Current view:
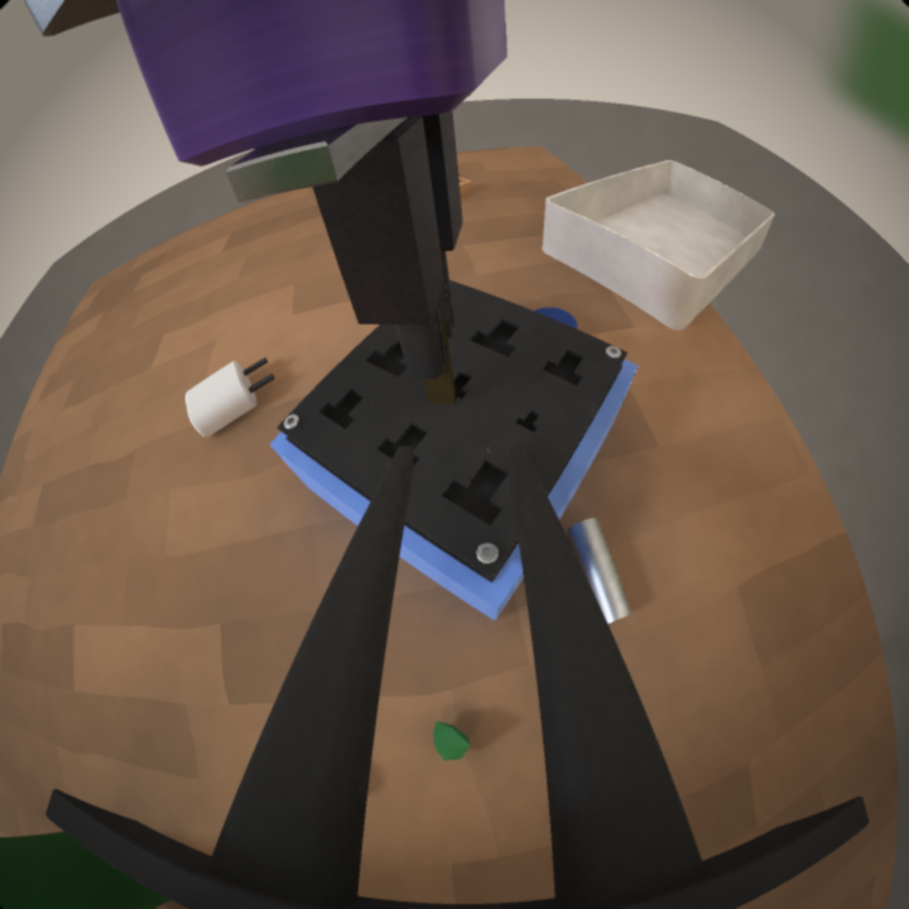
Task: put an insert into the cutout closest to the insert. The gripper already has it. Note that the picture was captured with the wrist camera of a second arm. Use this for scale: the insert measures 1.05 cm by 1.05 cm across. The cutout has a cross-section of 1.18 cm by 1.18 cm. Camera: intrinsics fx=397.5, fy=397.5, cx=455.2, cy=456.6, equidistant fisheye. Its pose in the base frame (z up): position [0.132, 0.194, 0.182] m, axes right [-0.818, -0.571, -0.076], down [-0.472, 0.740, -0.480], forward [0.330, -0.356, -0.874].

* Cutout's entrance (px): [457, 383]
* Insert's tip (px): [443, 393]
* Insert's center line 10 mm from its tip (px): [441, 377]
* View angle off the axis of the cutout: 39.6°
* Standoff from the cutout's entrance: 0.3 mm
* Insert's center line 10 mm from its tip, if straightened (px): [441, 376]
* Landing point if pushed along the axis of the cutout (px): [443, 393]

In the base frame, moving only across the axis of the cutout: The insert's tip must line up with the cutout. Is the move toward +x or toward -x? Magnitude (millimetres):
-x, 1.7 mm

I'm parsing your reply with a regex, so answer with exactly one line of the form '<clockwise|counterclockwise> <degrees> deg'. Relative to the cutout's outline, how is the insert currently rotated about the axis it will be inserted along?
counterclockwise 25.8 deg

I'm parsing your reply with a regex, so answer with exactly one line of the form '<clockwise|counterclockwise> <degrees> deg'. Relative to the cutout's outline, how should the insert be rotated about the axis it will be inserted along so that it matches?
clockwise 25.8 deg

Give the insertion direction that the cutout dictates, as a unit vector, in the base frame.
[0.00, 0.00, -1.00]

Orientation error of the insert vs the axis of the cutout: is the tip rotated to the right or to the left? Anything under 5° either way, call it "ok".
ok

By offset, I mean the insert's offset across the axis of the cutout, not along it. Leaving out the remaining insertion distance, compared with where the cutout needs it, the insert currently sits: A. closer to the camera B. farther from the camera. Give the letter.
A

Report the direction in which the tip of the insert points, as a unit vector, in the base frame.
[0.02, -0.02, -1.00]
